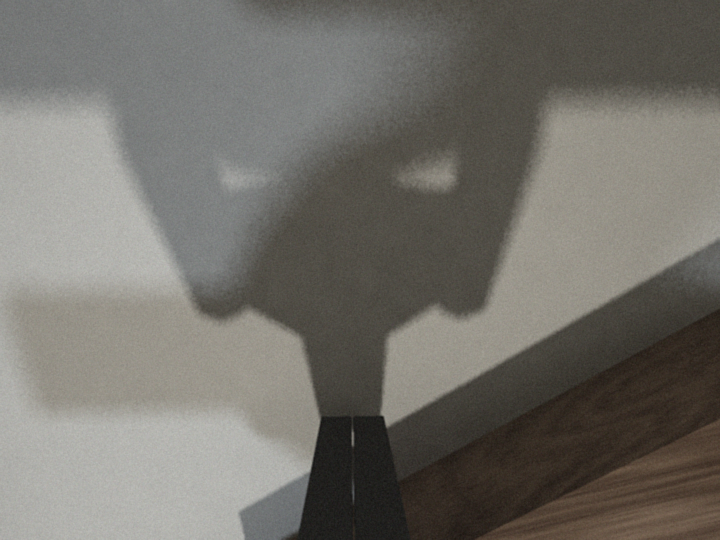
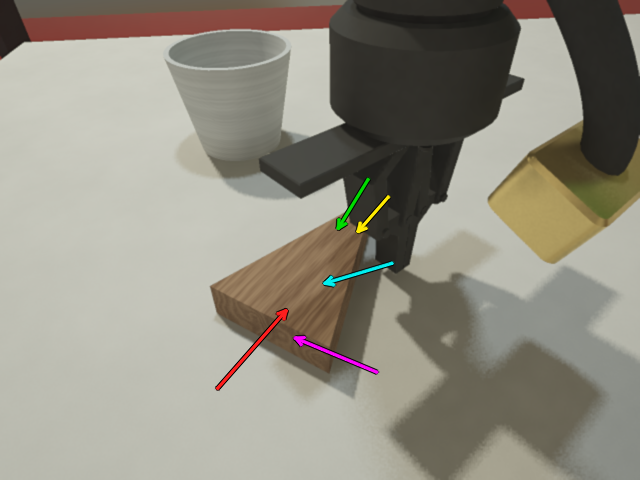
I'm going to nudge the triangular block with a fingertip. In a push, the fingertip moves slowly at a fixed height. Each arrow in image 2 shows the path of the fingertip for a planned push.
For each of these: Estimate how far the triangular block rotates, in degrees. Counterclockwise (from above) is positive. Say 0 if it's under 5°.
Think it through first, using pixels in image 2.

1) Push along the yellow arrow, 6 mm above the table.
Center of mass: [309, 280]
Path: [388, 196] to [358, 231]
The line of the push goes through the center of mass.
That leaves almost no lever to turn it.
Answer: 0
